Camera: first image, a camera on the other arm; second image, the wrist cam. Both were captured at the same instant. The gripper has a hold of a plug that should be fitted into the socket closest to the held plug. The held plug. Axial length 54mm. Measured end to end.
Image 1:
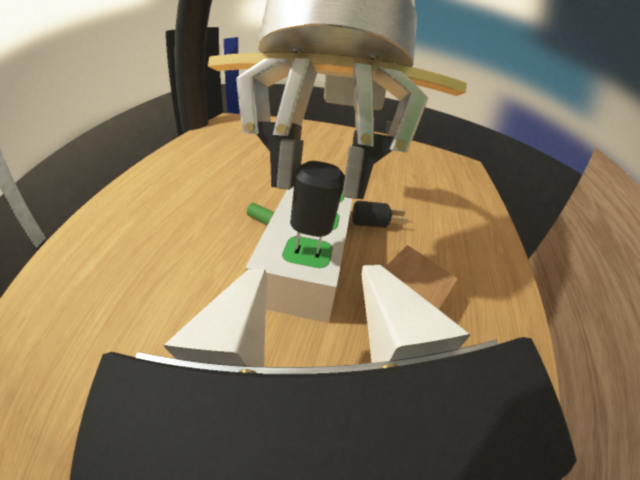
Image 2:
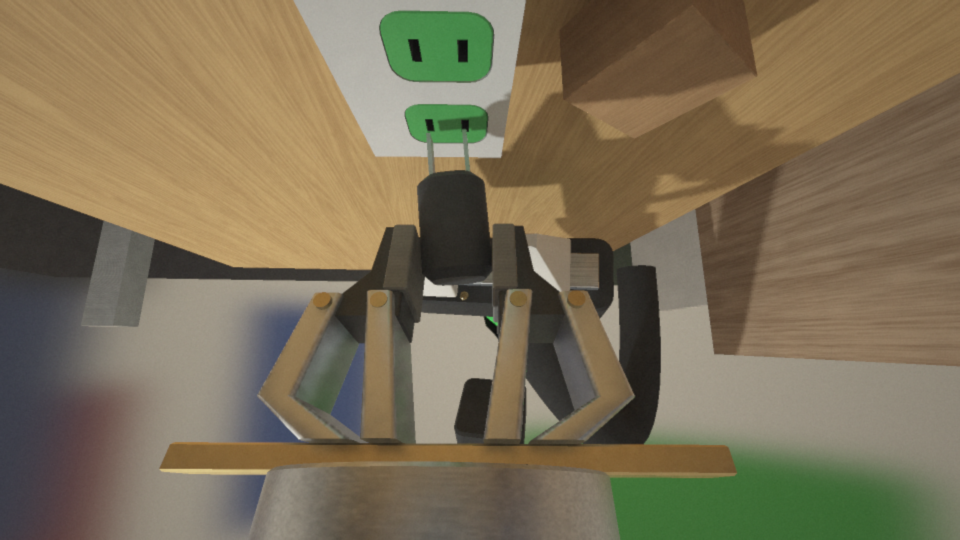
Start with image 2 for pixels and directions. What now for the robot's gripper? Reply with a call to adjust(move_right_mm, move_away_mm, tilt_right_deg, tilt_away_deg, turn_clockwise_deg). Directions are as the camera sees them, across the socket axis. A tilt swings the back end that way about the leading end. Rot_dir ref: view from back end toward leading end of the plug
adjust(0.1, -0.6, -5, 0, 3)

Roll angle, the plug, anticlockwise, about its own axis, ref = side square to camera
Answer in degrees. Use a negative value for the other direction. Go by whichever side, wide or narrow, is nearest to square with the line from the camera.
4
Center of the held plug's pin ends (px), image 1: (307,247)
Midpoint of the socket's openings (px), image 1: (307,251)
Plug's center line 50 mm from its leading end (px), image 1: (320,175)
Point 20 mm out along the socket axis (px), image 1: (309,226)
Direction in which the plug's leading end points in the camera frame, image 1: [-0.15, 0.70, 0.70]
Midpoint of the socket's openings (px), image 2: (447,125)
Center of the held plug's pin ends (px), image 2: (447,135)
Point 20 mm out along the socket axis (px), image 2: (446,176)
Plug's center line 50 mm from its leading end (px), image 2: (458,270)
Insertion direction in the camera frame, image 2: [0.00, -0.98, 0.20]
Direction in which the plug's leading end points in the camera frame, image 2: [-0.09, -0.98, 0.19]
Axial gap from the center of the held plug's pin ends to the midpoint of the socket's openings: 4 mm
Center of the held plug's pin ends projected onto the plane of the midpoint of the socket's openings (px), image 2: (447,126)
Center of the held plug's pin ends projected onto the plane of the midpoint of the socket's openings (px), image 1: (307,251)
